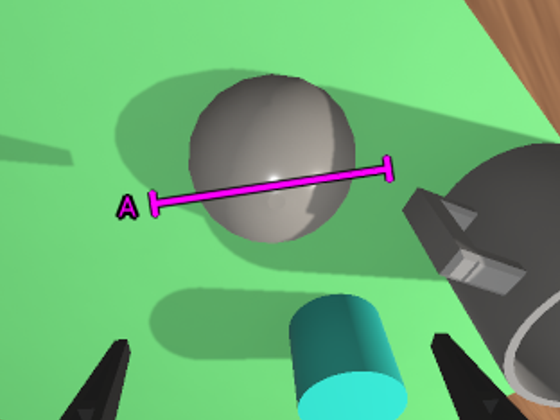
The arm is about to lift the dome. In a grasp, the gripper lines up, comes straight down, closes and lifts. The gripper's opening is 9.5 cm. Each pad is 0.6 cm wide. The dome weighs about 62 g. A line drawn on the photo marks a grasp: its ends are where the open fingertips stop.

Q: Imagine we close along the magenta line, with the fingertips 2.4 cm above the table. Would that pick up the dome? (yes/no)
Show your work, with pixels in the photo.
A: Open fingertips: [153, 203] and [388, 168]
Way in: clear.
The fingers overlap it by 1.3 cm from their tips.
They meet a corner or a slope.
That's too steep for friction to hold.
Answer: no
